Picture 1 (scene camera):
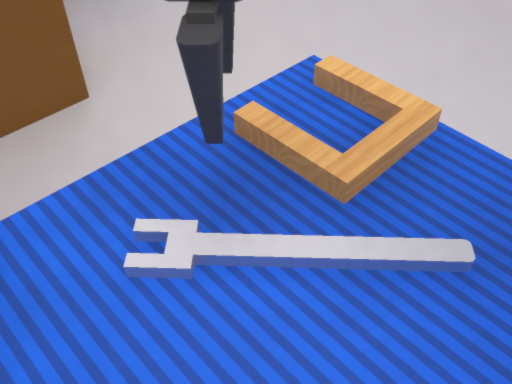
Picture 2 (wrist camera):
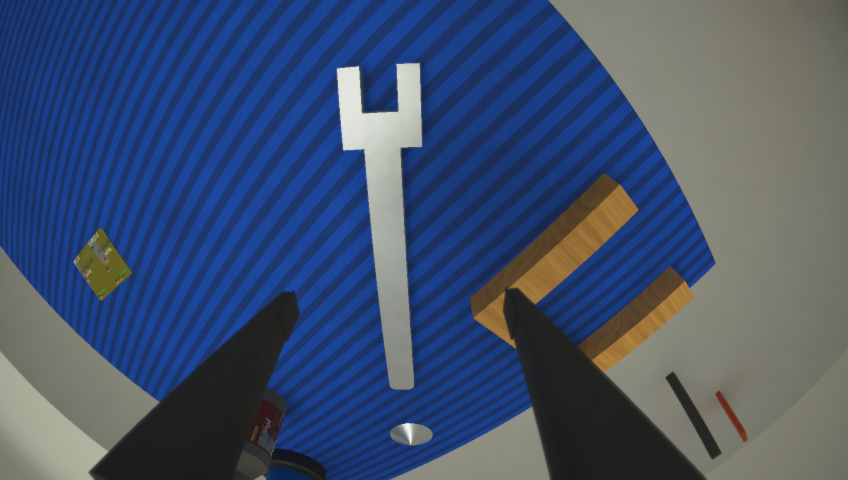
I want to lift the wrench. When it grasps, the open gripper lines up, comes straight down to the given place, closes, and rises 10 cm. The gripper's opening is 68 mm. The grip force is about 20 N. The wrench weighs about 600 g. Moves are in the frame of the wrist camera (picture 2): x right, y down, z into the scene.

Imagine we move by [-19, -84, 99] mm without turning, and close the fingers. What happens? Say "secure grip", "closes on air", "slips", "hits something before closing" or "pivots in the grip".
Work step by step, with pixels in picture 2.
Open fingertips: [325, 138] and [435, 132]
Their height above the table: 3 mm
Way in: clear.
The fingers overlap it by 10 mm from their tips.
Width at the pads: 46 mm
Once gripped, the pads press on it head-on.
Weight: about 600 g
Center of mass: [390, 244], 73 mm horizontally from the middle of where it's gripped
That's more twist than the pads can resist.
Answer: pivots in the grip

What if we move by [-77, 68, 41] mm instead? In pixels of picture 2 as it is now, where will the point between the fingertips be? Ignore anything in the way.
[254, 414]

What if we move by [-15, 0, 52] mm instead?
[373, 282]

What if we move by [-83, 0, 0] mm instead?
[180, 292]

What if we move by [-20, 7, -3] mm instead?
[334, 325]
